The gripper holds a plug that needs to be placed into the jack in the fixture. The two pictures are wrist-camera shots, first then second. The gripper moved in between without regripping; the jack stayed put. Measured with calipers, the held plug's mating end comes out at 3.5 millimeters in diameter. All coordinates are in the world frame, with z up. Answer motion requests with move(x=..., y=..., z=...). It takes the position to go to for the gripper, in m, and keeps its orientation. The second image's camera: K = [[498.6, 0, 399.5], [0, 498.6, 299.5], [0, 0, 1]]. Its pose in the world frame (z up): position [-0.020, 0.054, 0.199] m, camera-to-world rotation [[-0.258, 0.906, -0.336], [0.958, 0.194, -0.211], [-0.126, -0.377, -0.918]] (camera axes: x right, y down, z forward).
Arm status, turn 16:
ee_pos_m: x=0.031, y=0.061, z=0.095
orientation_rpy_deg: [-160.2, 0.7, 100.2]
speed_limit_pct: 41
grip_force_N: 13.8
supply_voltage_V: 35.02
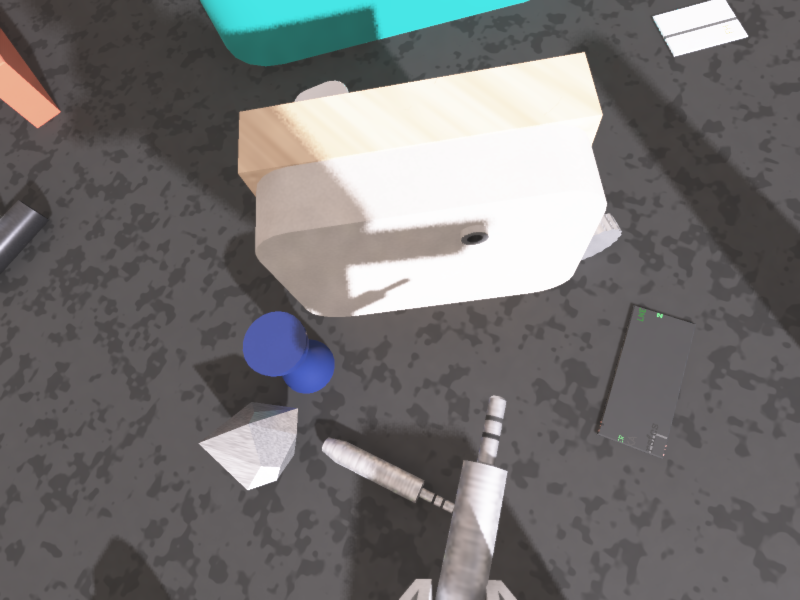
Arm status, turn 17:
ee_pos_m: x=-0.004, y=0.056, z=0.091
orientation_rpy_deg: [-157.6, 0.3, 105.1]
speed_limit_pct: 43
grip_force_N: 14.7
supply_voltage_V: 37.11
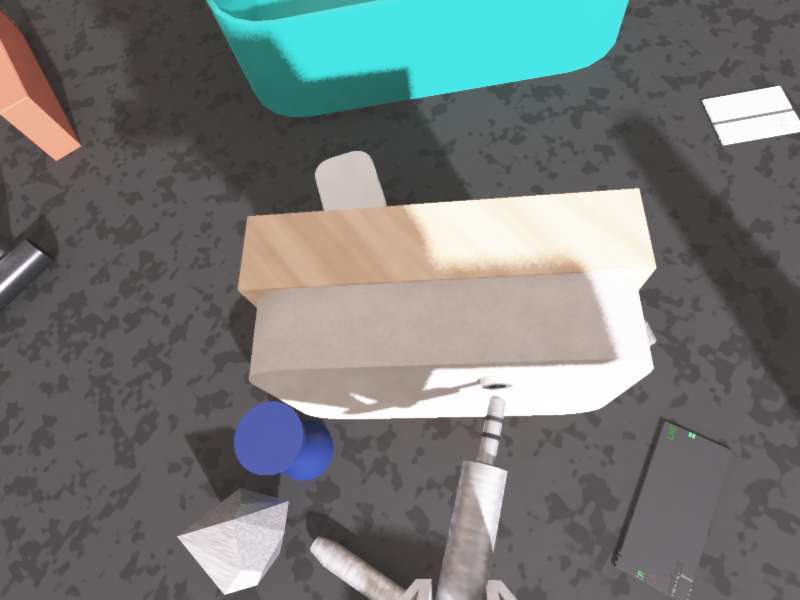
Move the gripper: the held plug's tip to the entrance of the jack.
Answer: move(x=-0.006, y=0.055, z=0.090)
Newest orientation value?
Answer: [-157.6, 0.3, 105.1]
